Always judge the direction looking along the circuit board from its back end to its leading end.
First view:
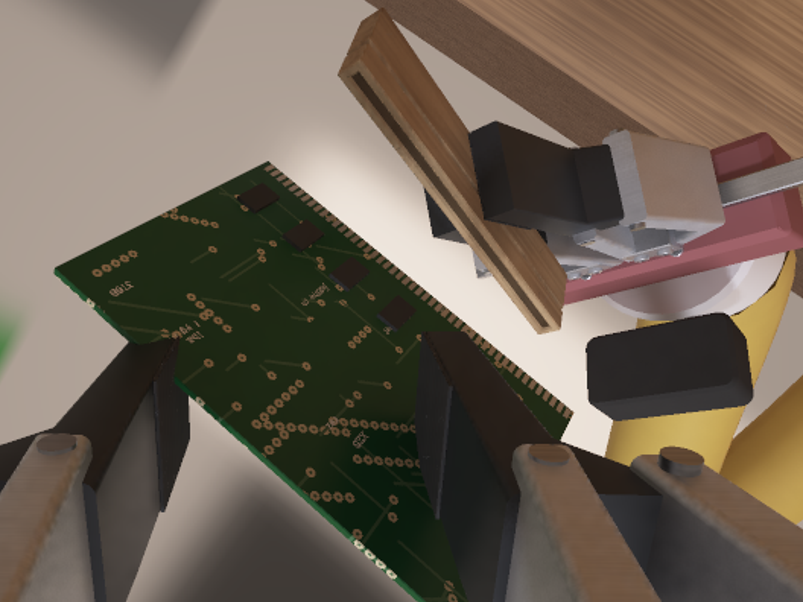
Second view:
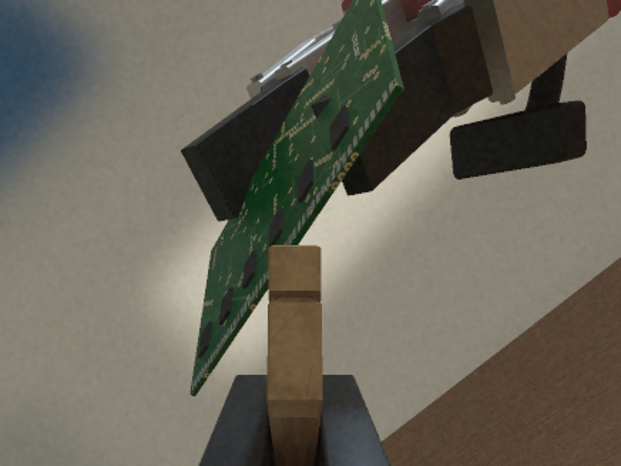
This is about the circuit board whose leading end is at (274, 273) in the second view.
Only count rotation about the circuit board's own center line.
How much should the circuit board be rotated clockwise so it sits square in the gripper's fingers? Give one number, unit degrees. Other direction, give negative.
-27
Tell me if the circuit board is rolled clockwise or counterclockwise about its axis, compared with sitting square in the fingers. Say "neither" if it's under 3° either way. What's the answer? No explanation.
clockwise
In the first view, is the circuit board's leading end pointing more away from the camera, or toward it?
away
